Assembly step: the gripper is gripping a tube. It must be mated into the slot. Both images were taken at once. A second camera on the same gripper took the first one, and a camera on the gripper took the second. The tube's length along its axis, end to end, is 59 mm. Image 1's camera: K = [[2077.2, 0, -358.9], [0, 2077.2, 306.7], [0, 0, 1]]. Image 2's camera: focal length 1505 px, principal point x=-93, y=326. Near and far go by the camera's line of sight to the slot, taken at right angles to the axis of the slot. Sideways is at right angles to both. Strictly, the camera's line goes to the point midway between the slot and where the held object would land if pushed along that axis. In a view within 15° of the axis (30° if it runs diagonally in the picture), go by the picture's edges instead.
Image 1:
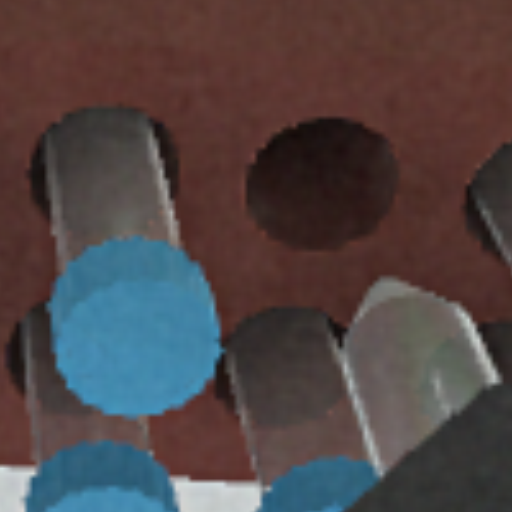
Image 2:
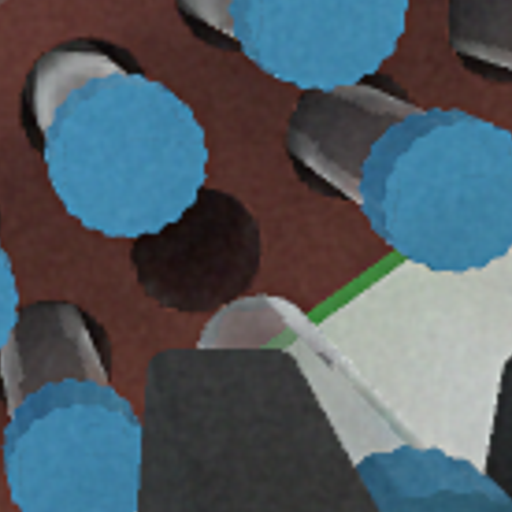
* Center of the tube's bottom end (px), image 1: x=386, y=291
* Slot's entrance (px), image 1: x=321, y=186
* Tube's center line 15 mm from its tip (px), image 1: x=422, y=385
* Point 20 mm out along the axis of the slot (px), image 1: x=362, y=289
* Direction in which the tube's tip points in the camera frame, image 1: [0.11, -0.51, 0.85]
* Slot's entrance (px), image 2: x=197, y=251
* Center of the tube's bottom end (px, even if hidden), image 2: x=235, y=323
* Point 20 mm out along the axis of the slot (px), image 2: x=235, y=300
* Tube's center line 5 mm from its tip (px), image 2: x=246, y=338
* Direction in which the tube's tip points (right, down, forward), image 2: [0.00, -0.27, 0.96]
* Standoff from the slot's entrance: 22 mm
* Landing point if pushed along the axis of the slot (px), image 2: x=193, y=266
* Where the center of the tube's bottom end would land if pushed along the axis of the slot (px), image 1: x=338, y=177
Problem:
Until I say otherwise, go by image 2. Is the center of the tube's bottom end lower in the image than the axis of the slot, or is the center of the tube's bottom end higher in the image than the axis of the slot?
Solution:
Lower
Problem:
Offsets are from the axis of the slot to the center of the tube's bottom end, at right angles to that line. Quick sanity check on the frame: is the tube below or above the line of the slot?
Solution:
Below
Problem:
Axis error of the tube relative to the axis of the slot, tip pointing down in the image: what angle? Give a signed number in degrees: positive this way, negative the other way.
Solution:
1
